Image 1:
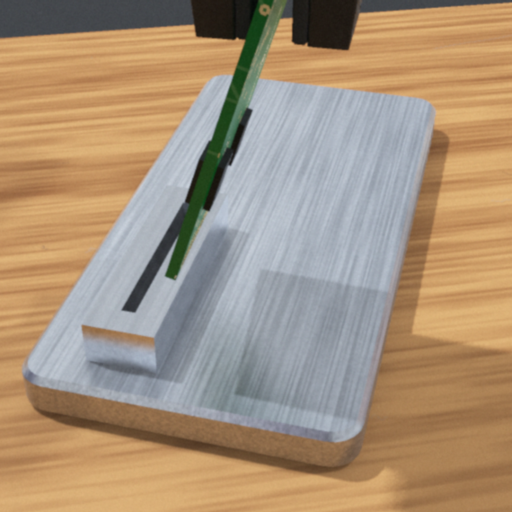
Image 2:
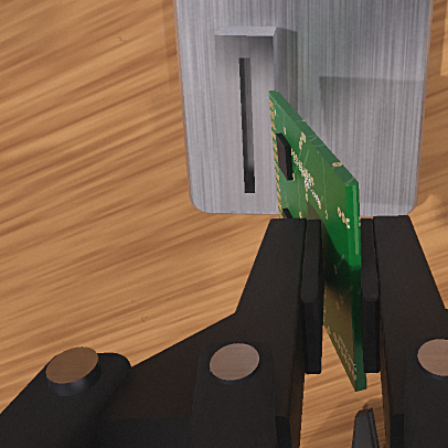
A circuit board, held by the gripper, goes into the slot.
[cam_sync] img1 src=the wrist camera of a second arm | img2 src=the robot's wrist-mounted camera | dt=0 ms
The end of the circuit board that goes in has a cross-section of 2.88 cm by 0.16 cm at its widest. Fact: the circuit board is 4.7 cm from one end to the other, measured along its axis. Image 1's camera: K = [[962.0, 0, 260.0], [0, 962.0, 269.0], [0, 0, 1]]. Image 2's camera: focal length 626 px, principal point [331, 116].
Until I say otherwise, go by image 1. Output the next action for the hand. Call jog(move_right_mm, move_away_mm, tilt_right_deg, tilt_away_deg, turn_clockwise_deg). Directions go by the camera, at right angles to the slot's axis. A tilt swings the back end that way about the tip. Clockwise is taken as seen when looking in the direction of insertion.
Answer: jog(-5.3, 5.6, -18, 0, 3)
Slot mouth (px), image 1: [161, 253]
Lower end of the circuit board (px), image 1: [194, 227]
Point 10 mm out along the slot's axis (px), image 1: [157, 200]
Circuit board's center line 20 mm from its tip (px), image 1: [235, 111]
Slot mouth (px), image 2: [247, 128]
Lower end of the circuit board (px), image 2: [278, 163]
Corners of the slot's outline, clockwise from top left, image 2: [238, 57], [250, 58], [255, 193], [244, 192]
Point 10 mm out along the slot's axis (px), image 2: [240, 150]
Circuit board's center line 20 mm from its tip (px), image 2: [304, 205]
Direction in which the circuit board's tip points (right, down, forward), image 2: [-0.28, -0.27, 0.92]
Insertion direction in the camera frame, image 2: [0.01, -0.39, 0.92]
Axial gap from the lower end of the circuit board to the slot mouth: 9 mm
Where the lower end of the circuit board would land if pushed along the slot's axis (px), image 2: [282, 144]
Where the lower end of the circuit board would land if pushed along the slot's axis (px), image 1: [196, 273]
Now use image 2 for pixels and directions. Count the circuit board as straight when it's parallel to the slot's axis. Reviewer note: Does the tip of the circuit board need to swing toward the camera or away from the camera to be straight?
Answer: The tip needs to swing 11° toward the camera.
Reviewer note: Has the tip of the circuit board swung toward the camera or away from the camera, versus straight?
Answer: The tip has swung 11° away from the camera.
